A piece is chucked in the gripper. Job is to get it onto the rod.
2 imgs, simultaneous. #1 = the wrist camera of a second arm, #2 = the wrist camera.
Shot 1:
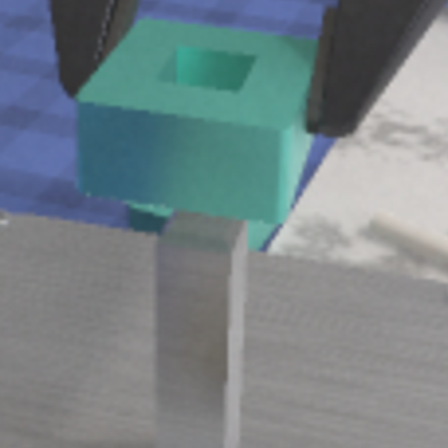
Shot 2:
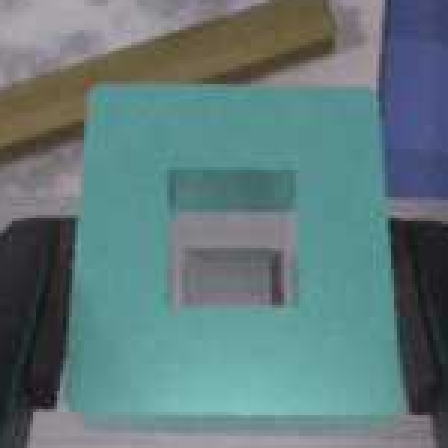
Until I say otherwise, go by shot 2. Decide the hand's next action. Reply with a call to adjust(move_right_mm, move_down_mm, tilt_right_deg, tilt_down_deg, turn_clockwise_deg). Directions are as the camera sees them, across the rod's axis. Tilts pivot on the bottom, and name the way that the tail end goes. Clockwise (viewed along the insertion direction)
adjust(0.0, 0.3, 0, 0, 0)
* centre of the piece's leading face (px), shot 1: (204,156)
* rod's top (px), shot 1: (203,218)
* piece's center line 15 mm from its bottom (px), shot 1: (207,69)
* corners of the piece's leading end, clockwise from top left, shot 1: (140,99), (317,124), (284,228), (74,194)
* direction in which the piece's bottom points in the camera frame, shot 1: [-0.04, 0.94, 0.35]
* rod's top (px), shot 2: (232,298)
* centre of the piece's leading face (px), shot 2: (232,272)
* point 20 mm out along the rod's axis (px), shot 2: (233,255)
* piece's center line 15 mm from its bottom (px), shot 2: (232,235)
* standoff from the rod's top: 11 mm
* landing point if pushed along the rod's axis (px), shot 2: (232,295)
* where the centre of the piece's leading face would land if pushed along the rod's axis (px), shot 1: (203,219)
